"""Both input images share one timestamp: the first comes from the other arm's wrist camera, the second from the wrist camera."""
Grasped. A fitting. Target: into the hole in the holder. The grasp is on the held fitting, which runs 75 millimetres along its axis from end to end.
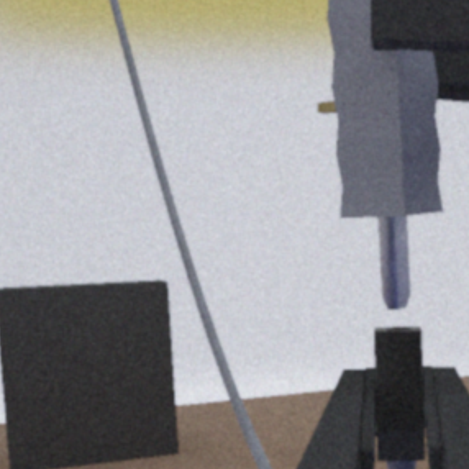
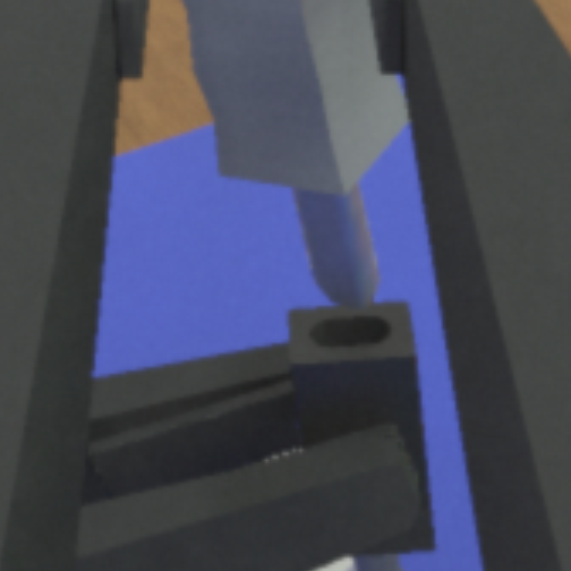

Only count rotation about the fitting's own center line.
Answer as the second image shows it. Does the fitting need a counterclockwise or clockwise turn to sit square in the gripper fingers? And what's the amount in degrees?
31.8° counterclockwise
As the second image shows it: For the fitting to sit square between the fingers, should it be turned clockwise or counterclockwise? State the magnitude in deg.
31.8° counterclockwise
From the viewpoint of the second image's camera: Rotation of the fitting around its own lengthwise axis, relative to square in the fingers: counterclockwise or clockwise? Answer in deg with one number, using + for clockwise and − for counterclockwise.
31.8
